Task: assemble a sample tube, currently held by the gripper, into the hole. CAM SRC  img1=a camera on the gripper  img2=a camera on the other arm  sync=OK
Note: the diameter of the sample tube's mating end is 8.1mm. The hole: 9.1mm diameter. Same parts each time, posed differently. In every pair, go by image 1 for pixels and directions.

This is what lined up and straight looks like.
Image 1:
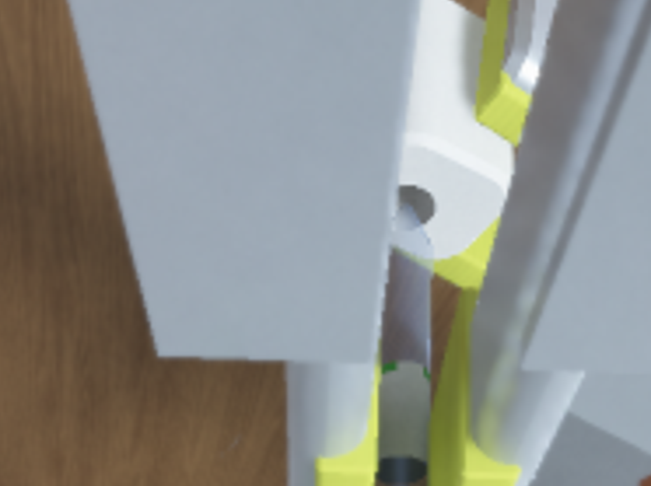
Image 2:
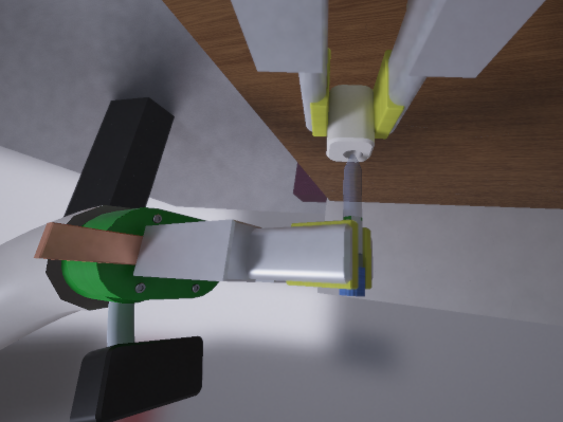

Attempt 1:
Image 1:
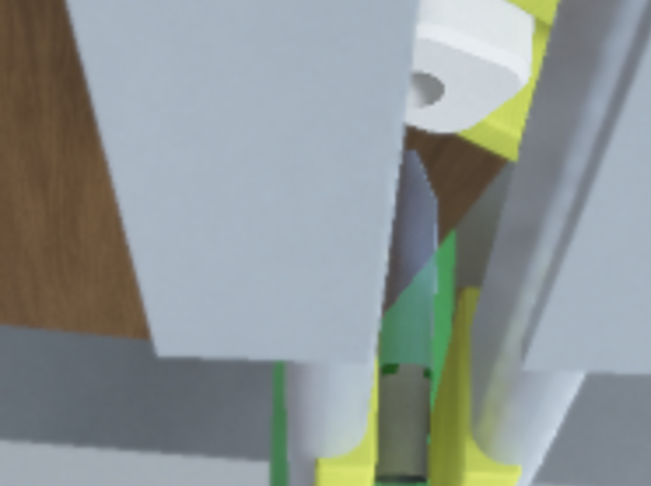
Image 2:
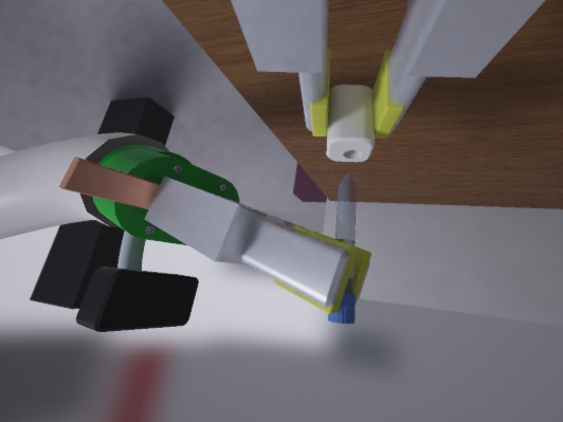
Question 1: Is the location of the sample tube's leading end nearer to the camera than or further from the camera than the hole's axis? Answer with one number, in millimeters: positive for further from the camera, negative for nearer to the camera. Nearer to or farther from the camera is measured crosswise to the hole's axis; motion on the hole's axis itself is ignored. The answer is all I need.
-2
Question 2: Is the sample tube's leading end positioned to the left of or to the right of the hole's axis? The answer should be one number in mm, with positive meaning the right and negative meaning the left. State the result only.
0
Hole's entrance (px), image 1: (411, 91)
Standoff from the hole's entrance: 10 mm

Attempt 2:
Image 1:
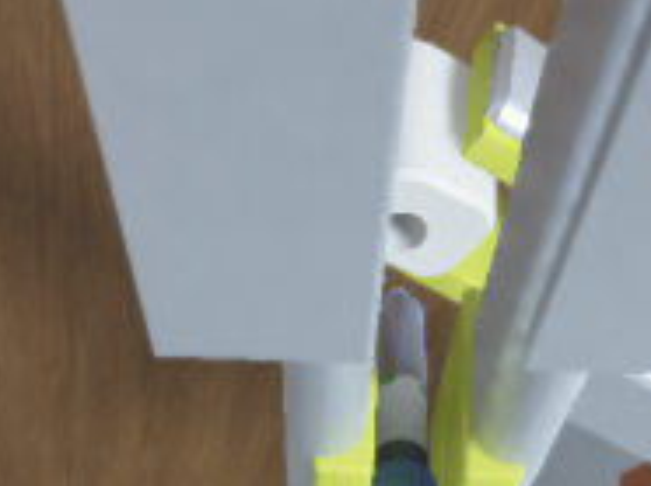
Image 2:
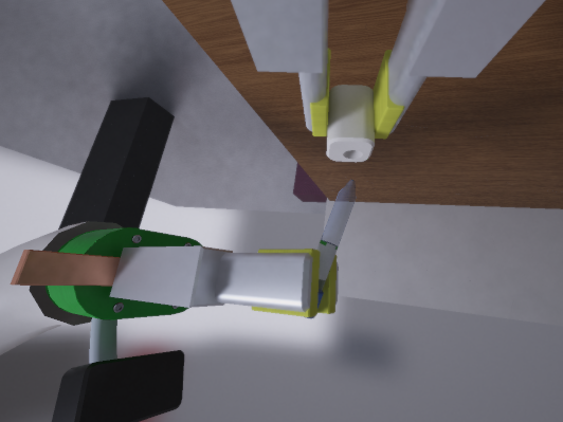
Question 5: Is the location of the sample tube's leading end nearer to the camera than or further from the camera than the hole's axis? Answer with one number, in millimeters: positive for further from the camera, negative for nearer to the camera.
0
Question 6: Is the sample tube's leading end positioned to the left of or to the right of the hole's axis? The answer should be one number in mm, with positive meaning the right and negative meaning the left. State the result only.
0
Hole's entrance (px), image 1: (401, 232)
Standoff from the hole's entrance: 12 mm

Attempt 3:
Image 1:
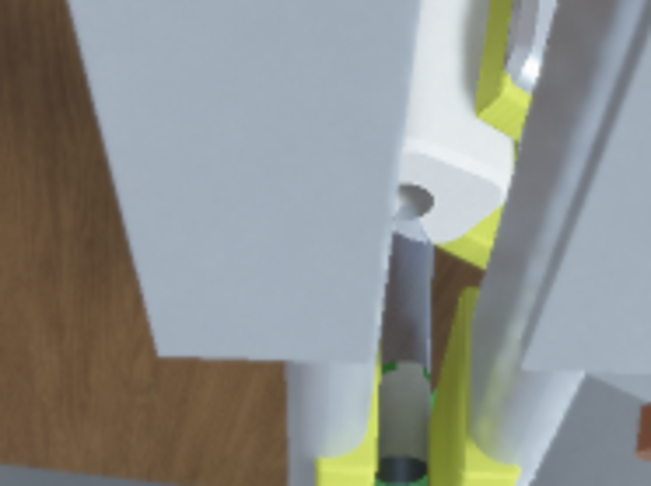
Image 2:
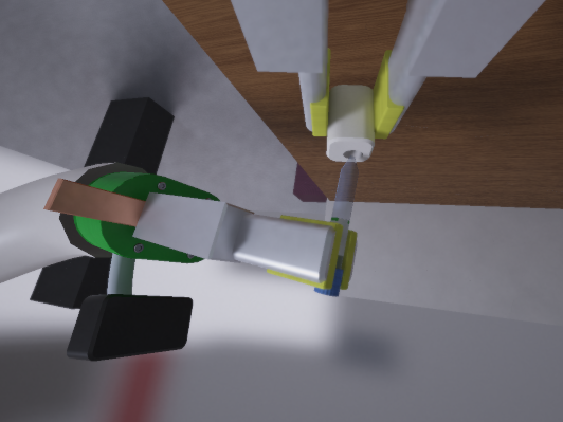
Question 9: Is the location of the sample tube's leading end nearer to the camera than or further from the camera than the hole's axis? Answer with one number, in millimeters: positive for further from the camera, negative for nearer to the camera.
0
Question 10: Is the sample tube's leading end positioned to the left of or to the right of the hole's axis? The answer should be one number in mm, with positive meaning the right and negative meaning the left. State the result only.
0
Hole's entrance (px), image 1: (403, 202)
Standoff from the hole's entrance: 1 mm
